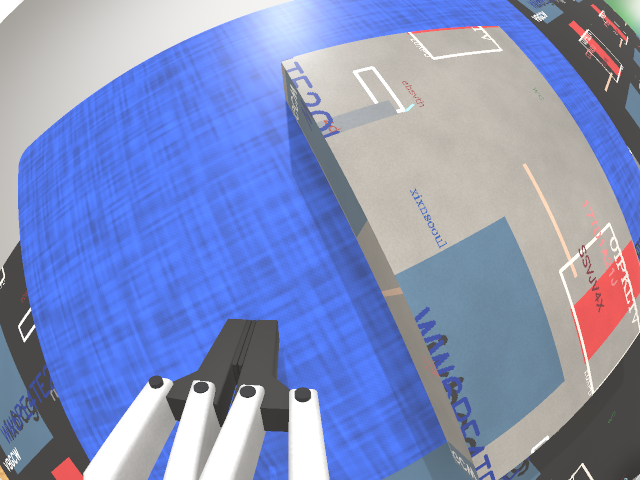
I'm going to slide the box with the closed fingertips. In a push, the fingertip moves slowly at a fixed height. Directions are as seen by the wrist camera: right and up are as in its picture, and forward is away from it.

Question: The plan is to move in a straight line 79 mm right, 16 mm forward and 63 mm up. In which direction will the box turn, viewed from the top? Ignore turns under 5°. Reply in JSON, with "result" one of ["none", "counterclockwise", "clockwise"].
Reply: {"result": "clockwise"}

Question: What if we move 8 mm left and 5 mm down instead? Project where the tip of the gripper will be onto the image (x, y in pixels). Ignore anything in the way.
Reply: (235, 340)
